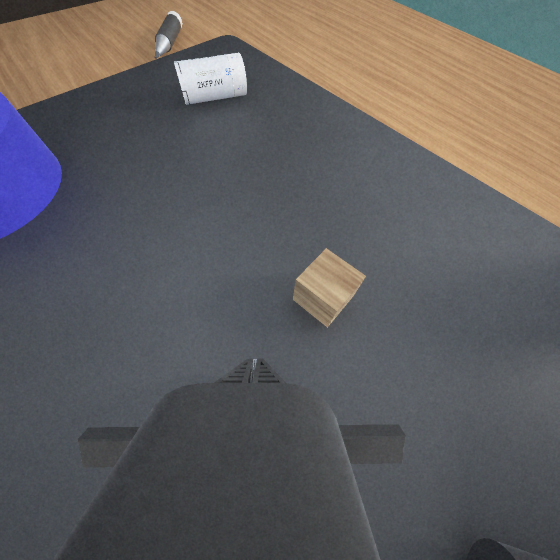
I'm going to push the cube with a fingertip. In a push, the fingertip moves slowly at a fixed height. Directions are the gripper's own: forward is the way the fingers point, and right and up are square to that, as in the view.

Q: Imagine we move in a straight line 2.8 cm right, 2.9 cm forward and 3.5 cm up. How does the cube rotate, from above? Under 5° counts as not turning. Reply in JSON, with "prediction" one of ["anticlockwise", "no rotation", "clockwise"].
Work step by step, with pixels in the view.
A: The push goes from (255, 367) to (305, 288).
In the view, it goes mostly up.
The center of mass is at (326, 288).
The push's line passes left of the center of mass.
Pushing up, left of the center of mass, turns it clockwise.
Answer: {"prediction": "clockwise"}

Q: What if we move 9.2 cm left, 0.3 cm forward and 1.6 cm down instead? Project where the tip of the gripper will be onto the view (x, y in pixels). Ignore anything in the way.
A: (83, 394)

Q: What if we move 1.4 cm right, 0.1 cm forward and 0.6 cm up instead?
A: (282, 356)

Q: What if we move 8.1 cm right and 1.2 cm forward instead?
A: (399, 355)
